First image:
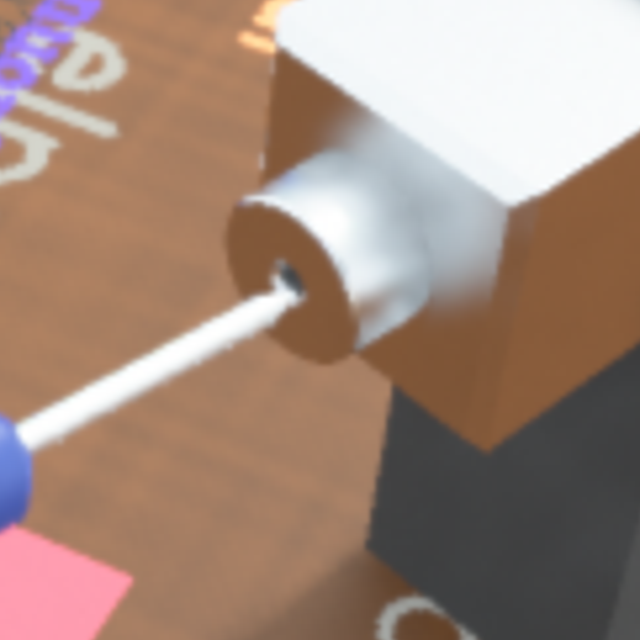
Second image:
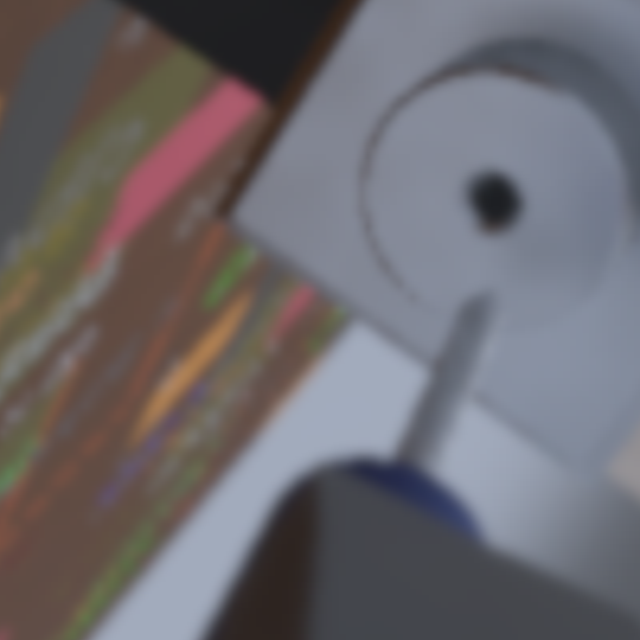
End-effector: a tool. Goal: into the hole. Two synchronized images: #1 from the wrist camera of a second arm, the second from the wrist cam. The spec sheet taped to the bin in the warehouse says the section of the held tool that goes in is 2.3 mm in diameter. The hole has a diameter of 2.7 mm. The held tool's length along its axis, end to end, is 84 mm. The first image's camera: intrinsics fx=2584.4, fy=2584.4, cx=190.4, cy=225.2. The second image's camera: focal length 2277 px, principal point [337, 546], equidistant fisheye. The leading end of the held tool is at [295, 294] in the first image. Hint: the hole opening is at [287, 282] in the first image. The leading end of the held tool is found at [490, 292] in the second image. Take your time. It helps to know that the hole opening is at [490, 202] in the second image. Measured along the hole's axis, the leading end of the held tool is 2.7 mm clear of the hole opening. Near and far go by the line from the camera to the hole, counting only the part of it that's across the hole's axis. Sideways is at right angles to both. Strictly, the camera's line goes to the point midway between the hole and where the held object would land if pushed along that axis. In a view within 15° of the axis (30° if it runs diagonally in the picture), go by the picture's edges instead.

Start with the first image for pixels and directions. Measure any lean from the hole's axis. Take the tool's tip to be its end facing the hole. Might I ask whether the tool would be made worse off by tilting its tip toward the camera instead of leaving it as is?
No

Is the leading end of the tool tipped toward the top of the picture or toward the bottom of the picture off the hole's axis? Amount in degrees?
3 degrees down

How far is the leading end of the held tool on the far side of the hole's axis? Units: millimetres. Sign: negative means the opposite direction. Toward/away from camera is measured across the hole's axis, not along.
-4.1

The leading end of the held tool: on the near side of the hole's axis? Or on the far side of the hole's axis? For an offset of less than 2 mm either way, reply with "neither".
near side
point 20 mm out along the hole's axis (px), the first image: [97, 402]
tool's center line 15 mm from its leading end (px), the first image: [154, 370]
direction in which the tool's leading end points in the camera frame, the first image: [0.71, -0.35, 0.61]
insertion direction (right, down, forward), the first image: [0.73, -0.43, 0.53]
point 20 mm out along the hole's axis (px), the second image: [387, 309]
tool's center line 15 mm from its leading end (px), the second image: [443, 403]
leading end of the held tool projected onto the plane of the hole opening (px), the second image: [502, 278]
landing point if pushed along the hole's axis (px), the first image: [320, 278]

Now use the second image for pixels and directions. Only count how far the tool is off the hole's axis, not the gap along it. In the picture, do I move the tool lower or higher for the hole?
Move it higher in the picture.

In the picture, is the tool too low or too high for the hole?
It's too low in the picture.

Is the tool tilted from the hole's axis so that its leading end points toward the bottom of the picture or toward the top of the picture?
up
